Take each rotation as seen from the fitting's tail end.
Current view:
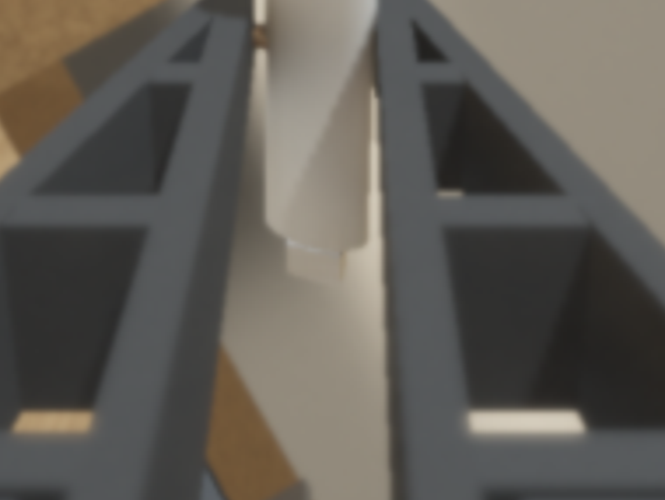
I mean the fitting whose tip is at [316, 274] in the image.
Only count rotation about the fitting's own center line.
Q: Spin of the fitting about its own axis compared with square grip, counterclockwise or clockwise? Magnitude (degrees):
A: 19.7° clockwise
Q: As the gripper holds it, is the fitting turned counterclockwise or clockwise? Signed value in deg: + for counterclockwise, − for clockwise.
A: -19.7
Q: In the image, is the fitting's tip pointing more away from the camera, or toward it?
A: away
